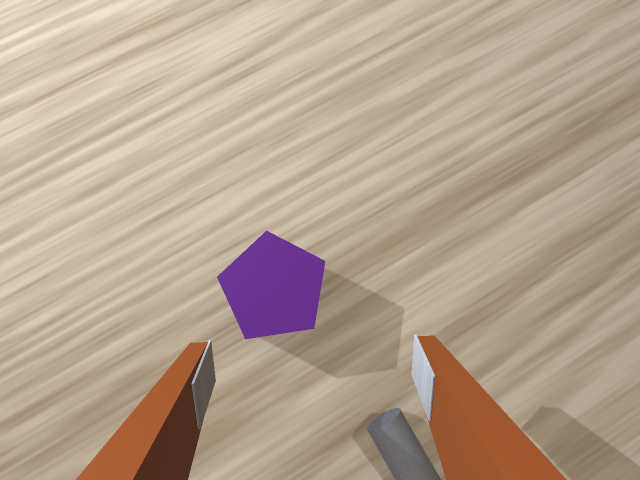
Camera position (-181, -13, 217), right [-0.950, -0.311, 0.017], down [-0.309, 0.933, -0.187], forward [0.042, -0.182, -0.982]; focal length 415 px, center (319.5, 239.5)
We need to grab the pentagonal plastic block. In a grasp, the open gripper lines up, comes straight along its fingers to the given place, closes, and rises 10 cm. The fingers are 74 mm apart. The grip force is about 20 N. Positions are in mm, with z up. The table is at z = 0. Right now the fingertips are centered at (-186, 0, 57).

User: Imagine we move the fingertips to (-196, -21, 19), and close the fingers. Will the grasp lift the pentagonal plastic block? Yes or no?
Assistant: No

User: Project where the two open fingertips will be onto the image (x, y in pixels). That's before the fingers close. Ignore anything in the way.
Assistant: (269, 316) and (427, 311)

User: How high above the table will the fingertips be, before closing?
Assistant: 19 mm

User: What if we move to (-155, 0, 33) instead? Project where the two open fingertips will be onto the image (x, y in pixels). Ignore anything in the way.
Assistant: (159, 332) and (331, 327)

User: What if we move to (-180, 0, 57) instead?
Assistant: (200, 356) and (399, 350)

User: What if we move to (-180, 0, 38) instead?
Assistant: (210, 351) and (388, 346)

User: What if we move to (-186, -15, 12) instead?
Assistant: (246, 321) and (399, 317)

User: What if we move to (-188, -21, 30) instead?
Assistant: (250, 309) and (417, 304)

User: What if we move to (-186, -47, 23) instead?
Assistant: (266, 255) and (422, 251)

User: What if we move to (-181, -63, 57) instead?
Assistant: (260, 200) and (445, 196)

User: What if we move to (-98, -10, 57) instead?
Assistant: (8, 261) and (202, 256)
